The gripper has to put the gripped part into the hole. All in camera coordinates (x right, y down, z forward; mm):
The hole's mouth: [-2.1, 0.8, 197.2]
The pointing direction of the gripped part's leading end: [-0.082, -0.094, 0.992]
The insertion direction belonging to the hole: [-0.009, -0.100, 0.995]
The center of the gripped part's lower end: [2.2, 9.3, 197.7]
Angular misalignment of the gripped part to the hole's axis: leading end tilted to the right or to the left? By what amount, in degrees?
4 deg left

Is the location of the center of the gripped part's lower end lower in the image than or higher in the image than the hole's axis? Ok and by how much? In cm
0.9 cm lower

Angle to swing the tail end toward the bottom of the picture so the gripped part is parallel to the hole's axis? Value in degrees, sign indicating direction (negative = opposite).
0

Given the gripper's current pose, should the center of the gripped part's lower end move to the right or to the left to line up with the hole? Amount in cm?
0.4 cm left
